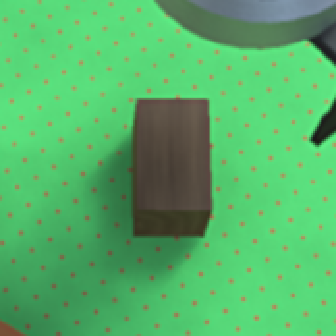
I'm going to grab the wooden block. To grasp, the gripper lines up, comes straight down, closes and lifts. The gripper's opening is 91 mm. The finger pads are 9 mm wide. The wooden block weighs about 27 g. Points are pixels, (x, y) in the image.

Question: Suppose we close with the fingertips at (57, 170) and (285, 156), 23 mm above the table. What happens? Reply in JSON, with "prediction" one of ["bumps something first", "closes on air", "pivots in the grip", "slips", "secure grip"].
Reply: {"prediction": "secure grip"}
